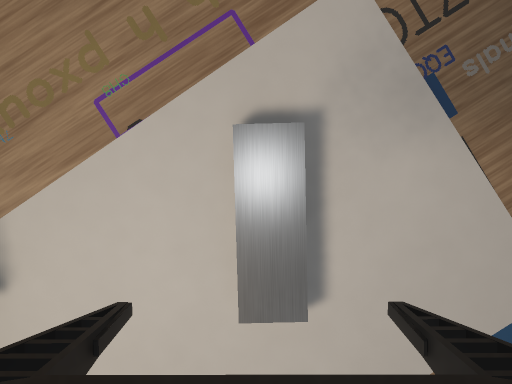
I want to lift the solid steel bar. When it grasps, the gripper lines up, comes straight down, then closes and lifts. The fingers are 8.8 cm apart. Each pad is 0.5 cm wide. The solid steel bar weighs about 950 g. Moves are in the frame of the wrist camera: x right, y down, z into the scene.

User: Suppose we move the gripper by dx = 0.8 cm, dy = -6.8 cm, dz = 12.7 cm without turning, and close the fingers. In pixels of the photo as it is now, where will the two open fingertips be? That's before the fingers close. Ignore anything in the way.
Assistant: [202, 148] and [339, 148]

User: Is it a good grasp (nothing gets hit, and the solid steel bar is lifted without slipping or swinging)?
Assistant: No.
